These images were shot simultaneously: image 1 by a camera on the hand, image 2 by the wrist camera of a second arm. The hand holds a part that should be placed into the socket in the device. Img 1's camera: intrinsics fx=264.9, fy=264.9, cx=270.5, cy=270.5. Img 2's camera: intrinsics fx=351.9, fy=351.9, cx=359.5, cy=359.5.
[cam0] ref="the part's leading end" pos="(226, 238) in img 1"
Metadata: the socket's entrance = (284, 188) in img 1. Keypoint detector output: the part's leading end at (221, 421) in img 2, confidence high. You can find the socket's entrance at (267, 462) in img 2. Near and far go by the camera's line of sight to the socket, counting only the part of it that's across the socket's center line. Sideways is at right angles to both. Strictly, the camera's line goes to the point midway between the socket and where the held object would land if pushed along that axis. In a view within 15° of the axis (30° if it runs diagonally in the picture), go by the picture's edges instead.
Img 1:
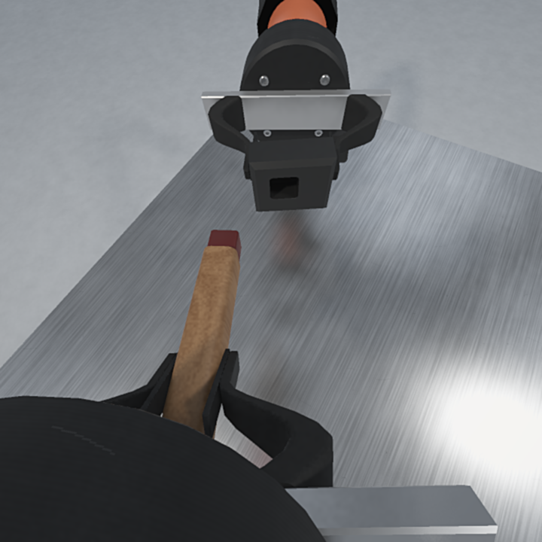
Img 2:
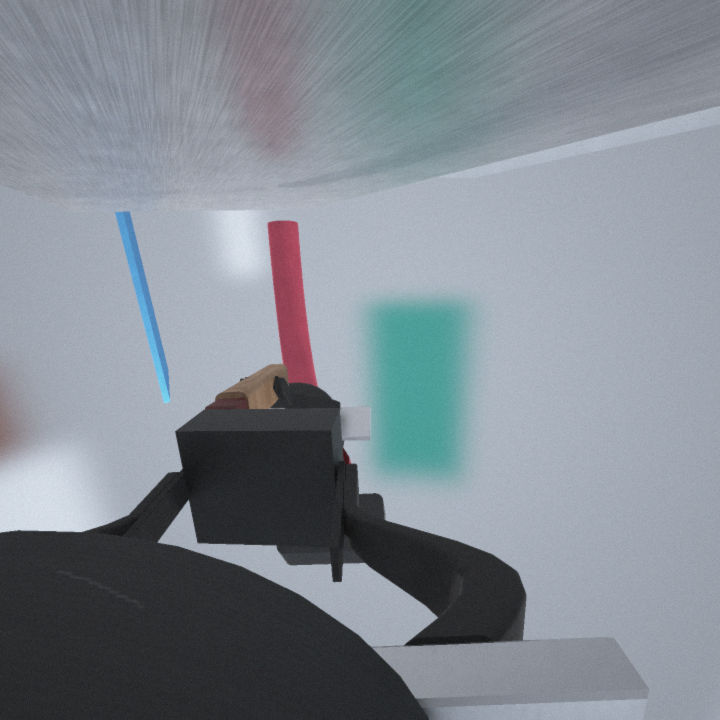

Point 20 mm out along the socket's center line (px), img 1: (286, 221)
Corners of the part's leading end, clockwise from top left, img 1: (211, 229), (238, 230), (241, 247), (216, 246)
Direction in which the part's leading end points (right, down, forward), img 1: [0.06, -0.83, 0.55]
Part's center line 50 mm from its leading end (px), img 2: (260, 391)
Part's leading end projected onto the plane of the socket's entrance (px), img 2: (180, 458)
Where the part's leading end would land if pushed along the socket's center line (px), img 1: (229, 194)

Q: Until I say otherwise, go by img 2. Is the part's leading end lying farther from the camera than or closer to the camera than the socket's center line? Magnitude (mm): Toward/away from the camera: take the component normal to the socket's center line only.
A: Farther, 18 mm

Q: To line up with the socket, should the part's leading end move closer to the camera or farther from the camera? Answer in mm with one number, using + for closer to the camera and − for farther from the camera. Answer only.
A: +18

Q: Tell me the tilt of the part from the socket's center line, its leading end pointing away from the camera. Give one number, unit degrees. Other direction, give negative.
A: -8
